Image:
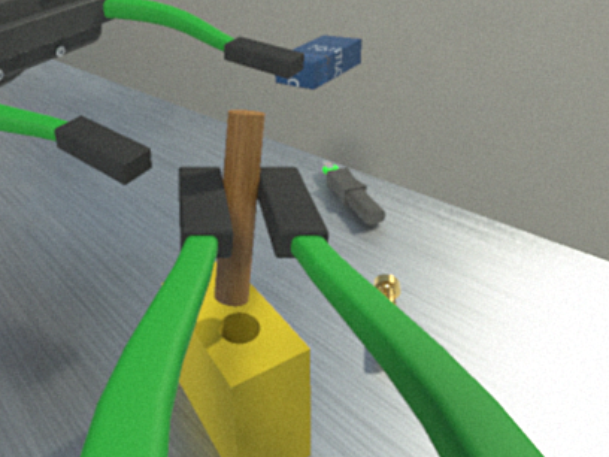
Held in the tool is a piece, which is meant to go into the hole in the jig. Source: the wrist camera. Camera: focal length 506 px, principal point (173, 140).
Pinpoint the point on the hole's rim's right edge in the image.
(260, 326)
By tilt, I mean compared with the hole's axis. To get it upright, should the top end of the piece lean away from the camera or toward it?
toward
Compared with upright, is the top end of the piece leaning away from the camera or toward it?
away
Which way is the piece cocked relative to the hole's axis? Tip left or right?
Left
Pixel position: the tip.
(231, 297)
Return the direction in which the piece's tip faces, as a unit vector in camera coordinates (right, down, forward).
[-0.05, 0.98, 0.19]
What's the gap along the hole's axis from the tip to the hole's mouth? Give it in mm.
6.8 mm
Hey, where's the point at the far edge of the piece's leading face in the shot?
(229, 289)
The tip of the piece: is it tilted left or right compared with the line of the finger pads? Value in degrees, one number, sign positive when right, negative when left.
-3
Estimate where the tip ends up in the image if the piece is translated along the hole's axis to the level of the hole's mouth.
(232, 317)
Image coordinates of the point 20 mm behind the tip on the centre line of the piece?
(237, 225)
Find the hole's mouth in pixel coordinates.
(239, 327)
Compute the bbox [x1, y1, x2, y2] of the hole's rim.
[218, 312, 260, 343]
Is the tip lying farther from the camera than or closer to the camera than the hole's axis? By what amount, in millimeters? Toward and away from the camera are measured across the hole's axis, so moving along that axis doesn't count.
3.8 mm farther
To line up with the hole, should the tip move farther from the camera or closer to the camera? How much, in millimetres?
3.8 mm closer
